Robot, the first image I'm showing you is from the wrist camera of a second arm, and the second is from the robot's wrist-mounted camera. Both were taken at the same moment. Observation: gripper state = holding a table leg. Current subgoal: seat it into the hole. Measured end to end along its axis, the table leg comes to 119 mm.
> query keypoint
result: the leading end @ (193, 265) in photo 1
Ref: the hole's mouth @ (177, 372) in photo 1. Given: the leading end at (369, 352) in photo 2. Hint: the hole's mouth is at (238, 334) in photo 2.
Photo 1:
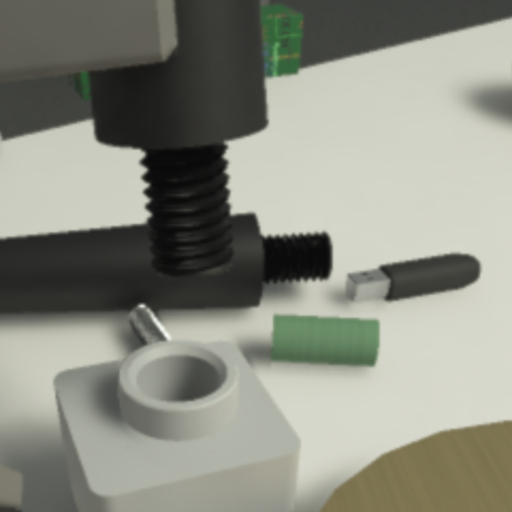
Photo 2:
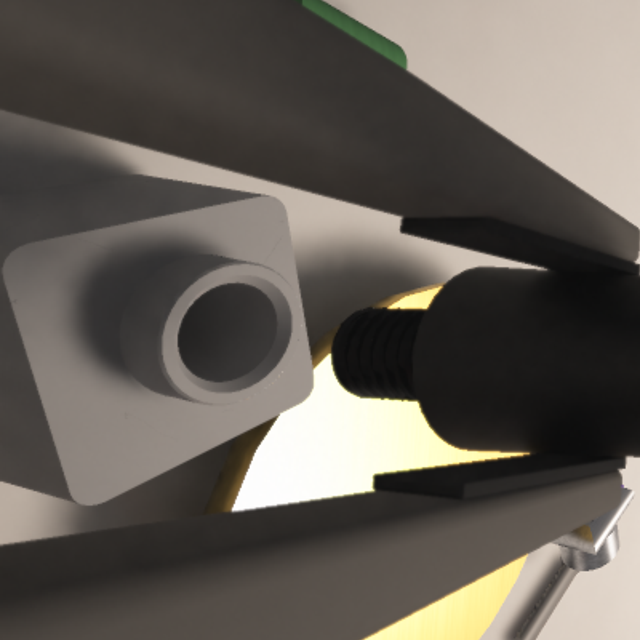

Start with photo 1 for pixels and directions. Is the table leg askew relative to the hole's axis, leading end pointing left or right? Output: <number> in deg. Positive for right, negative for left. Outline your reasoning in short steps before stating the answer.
Leading end at (193, 265)
30 mm back along its center line: (178, 89)
If it were straight, that would be at (191, 95)
The difference has a component of 12.8 px left
At about 6.1 px/mm, that's 12.8 / 6.1 = 2.1 mm
Its back end leans asin(2.1 / 30) = 4° that way, so its leading end points right
Final answer: 4

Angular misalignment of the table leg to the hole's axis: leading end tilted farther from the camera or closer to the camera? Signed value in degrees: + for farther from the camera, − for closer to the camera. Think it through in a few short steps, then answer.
If it were straight, the table leg would be seen about 63° from end-on
It's seen about 71° from end-on
Its back end leans 71 - 63 = 8° farther from the camera, so its leading end points closer to the camera
Final answer: -8

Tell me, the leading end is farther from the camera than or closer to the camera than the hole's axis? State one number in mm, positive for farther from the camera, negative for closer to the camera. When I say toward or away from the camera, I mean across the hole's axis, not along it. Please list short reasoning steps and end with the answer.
Photo 1: leading end at (193, 265), hole at (177, 372)
Photo 2: leading end at (369, 352), hole at (238, 334)
Let g be the gap along the axis, d the offset away from photo 1's camera, and s the offset to the right in photo 1
s ≈ 3.4 mm
In photo 1 it looks 19.8 mm out along the axis: 0.82 g + 0.57 d - 0.01 s = 19.8
In photo 2 it looks -1.6 mm across the axis (down is positive): -0.97 d - 0.26 s = -1.6
Solving: g = 23.7 mm, d = 0.7 mm
Final answer: 0.7

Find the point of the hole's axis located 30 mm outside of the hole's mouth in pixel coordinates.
(173, 235)

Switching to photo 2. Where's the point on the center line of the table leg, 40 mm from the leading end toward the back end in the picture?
(572, 362)

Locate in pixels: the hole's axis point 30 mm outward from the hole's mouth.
(384, 365)

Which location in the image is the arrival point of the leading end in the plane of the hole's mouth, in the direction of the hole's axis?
(257, 328)

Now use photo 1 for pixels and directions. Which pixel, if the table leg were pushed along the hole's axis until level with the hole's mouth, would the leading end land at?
(194, 369)
